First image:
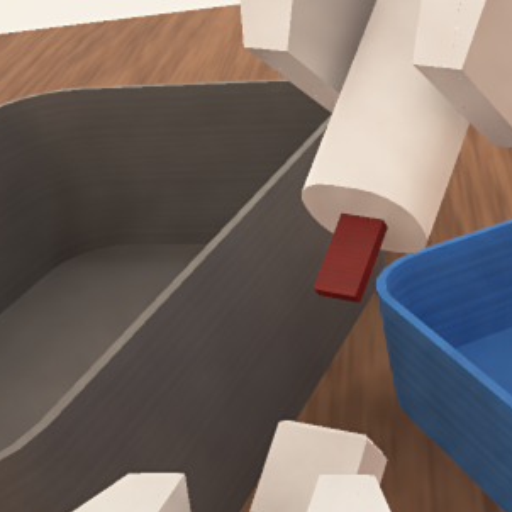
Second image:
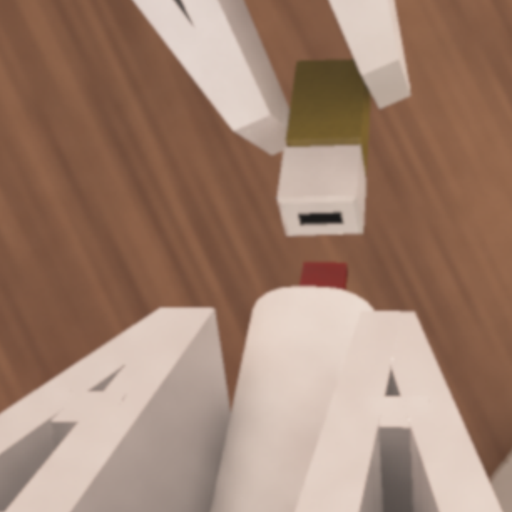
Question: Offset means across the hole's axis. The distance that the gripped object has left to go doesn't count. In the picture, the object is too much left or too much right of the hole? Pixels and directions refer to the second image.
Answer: Too much right

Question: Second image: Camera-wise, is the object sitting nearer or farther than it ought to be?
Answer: nearer

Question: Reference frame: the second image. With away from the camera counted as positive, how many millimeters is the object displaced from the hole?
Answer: -4 mm

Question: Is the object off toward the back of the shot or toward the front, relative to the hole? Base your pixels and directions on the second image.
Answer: Toward the front

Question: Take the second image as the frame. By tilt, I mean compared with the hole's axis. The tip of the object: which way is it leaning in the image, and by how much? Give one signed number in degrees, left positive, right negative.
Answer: -3°
